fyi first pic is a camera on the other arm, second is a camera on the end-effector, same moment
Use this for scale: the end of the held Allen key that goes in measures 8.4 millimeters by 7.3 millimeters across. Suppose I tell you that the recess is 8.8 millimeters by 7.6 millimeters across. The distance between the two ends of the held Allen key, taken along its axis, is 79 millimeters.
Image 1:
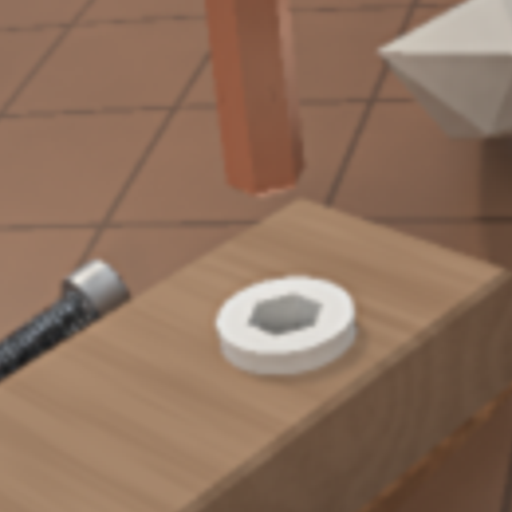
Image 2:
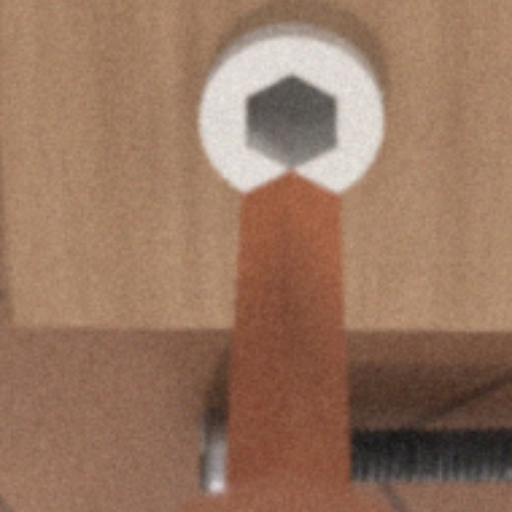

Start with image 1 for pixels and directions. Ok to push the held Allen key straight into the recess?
Yes. It's lined up and straight, so push it straight in.
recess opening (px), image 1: [285, 313]
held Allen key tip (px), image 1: [266, 179]
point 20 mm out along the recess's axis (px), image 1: [263, 147]
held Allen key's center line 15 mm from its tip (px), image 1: [251, 44]
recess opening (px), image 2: [291, 122]
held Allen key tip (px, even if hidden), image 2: [290, 216]
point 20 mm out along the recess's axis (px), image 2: [290, 238]
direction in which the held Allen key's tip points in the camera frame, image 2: [0.00, -0.48, 0.88]
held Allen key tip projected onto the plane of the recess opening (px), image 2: [291, 124]
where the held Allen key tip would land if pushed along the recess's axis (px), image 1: [284, 313]

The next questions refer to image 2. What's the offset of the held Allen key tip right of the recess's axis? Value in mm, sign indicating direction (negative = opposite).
0.0

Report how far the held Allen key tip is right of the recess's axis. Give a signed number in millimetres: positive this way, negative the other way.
0.0
